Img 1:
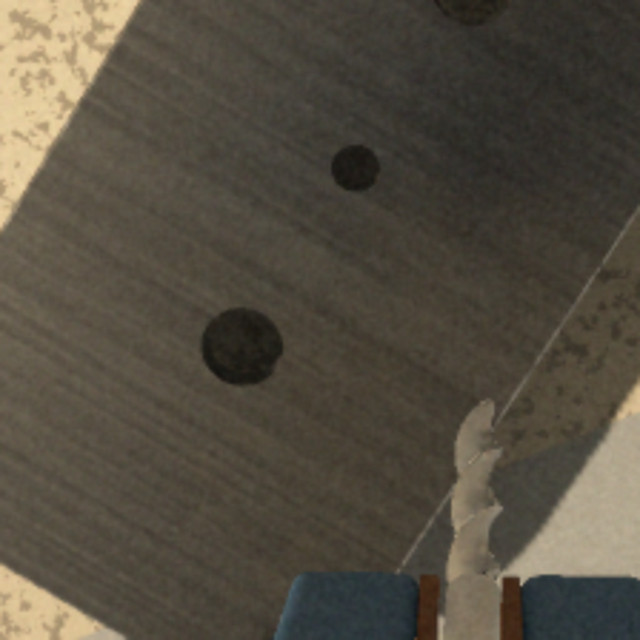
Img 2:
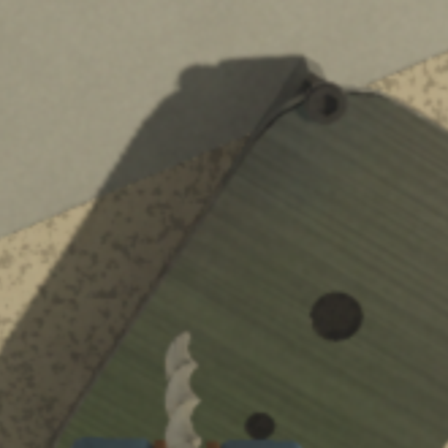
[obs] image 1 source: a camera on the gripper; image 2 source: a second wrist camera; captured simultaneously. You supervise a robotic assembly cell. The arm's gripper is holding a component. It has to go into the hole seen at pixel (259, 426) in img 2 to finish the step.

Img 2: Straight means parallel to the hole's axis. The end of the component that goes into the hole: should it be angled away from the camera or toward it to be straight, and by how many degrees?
Toward the camera, 2°

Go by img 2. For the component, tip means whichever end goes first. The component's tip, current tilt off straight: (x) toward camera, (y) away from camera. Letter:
y

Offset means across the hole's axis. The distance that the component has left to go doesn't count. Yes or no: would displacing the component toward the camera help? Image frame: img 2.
No

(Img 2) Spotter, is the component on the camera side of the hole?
Yes

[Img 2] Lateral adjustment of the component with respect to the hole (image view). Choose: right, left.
Right

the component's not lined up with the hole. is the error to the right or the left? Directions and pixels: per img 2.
to the left

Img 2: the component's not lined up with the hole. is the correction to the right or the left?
to the right
